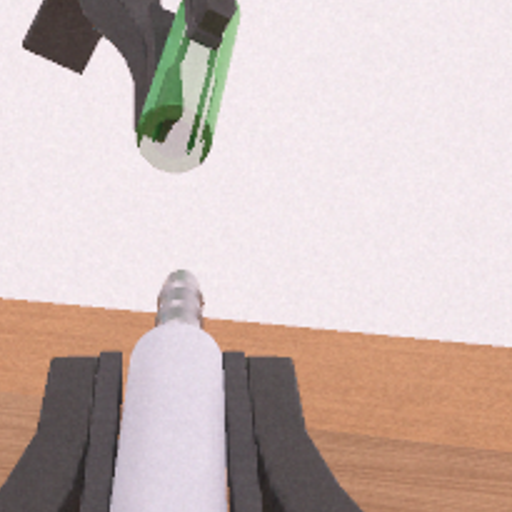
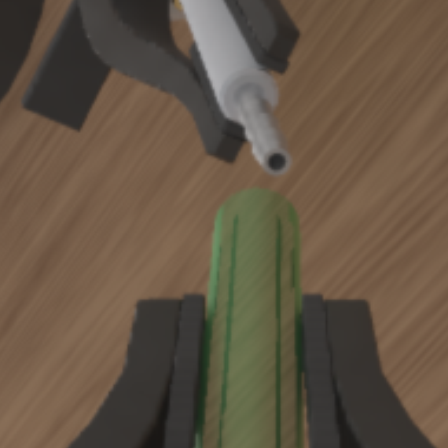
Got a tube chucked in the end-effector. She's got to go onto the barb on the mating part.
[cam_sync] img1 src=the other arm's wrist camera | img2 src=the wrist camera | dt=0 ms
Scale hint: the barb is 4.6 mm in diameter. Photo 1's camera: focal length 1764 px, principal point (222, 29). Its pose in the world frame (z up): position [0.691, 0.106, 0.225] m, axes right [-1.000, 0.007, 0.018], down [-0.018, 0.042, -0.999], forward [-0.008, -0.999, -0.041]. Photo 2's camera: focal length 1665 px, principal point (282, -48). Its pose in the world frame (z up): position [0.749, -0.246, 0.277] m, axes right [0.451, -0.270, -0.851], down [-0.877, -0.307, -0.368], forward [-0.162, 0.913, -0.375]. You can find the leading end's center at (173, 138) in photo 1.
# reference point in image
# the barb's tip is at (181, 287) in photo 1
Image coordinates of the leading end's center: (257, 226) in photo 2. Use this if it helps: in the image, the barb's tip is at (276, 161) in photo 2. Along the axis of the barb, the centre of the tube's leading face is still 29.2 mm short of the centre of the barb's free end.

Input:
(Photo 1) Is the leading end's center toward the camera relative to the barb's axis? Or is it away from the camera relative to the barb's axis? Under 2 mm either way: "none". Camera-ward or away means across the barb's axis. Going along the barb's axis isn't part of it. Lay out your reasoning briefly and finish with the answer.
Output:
Photo 1: leading end at (173, 138), barb at (181, 287)
Photo 2: leading end at (257, 226), barb at (276, 161)
Let g be the gap along the axis, d the offset away from photo 1's camera, and s the offset to the right in photo 1
s ≈ -2.0 mm
In photo 1 it looks 16.8 mm out along the axis: 0.3 g - 0.95 d - 0.02 s = 16.8
In photo 2 it looks 5.3 mm out along the axis: 0.41 g + 0.65 d + 0.64 s = 5.3
Solving: g = 29.3 mm, d = -8.4 mm
=> toward
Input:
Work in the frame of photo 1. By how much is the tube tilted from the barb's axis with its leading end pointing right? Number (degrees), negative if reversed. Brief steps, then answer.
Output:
Leading end at (173, 138)
30 mm back along its center line: (197, 56)
If it were straight, that would be at (178, 88)
The difference has a component of 16.1 px right
At about 7.6 px/mm, that's 16.1 / 7.6 = 2.1 mm
Its back end leans asin(2.1 / 30) = 4° that way, so its leading end points left
=> -4
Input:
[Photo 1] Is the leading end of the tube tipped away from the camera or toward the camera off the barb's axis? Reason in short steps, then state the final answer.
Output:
Leading end at (173, 138)
30 mm back along its center line: (197, 56)
If it were straight, that would be at (178, 88)
The difference has a component of 34.0 px toward the camera
At about 7.47 px/mm, that's 34.0 / 7.47 = 4.6 mm
Its back end leans asin(4.6 / 30) = 9° that way, so its leading end points away from the camera
=> away
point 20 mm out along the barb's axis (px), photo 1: (184, 232)
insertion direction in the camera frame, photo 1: [0.01, 0.16, -0.99]
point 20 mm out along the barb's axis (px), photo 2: (306, 230)
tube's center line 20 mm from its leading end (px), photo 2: (253, 318)
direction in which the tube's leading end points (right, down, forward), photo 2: [0.00, -0.27, 0.96]
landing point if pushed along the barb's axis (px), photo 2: (220, 125)
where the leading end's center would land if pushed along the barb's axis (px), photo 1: (167, 203)
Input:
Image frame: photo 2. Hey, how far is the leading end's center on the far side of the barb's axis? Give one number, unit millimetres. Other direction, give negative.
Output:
-7.3
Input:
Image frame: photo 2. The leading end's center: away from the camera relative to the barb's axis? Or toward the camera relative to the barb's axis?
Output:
toward
